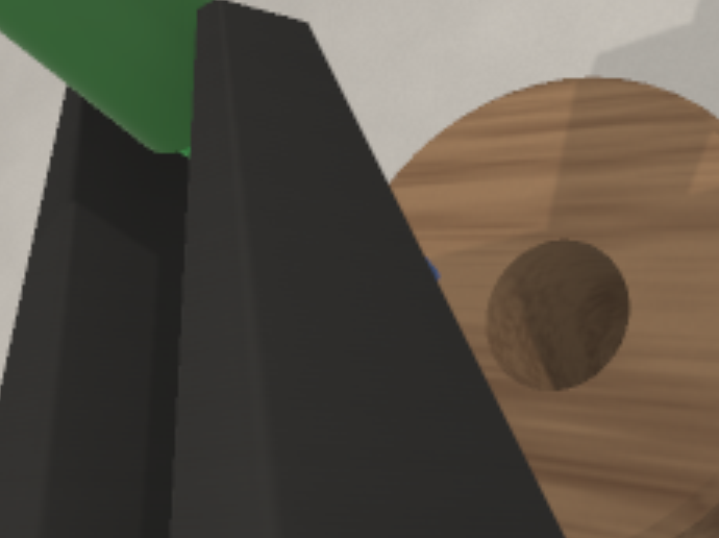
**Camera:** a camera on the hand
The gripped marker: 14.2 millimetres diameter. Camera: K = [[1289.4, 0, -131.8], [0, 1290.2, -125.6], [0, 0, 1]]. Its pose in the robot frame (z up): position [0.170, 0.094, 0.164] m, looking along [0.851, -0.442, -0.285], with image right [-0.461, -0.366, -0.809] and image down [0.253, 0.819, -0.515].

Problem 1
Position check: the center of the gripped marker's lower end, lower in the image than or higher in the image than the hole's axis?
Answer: lower

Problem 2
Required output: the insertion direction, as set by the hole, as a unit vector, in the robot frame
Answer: [0.00, 0.00, -1.00]

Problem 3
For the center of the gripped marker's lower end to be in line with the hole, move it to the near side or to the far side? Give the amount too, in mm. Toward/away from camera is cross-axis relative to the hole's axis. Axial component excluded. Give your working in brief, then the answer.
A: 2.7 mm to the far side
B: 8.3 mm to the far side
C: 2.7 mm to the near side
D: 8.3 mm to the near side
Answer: Leading end at (433, 277), hole at (554, 313)
Gap along the axis ≈ 18.0 mm
Pushed straight in, it lands at (557, 354)
Its miss has a component of 24.2 px to the near side
Scale that way ≈ 8.95 px/mm
Offset = 24.2 / 8.95 = 2.7 mm
=> A

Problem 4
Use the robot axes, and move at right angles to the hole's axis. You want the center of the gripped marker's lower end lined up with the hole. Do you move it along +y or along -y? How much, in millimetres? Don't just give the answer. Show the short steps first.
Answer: Move toward the bottom of the picture ≈ -3.3 mm, along [0.45, 0.90, 0.00]
Move to the far side ≈ 2.7 mm, along [0.90, -0.45, 0.00]
y: -3.3 × 0.9 + 2.7 × -0.45 = -4.2 mm
=> -y, 4.2 mm

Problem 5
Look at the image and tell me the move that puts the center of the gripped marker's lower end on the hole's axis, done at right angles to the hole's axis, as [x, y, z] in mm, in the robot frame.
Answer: [0.9, -4.2, 0.0]

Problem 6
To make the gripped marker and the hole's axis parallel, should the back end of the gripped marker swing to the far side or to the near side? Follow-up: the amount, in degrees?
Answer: near side, 2 degrees

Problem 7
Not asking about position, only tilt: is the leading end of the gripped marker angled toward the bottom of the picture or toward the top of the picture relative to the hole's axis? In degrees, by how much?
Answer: down, 6 degrees

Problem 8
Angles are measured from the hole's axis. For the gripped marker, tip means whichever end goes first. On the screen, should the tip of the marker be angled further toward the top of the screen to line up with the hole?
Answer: Yes

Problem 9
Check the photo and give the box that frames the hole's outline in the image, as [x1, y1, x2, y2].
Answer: [485, 240, 629, 391]

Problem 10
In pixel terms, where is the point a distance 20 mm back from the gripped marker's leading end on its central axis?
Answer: (291, 162)

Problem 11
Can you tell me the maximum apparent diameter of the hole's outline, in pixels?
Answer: 156 px

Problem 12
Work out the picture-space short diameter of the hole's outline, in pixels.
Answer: 138 px

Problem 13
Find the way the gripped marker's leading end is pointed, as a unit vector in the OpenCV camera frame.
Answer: [0.76, 0.60, 0.25]

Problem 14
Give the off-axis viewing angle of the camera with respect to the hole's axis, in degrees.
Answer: 41 degrees

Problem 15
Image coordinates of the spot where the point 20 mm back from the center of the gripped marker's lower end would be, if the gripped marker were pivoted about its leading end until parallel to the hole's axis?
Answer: (283, 183)

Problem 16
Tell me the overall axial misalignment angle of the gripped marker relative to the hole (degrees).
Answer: 6 degrees
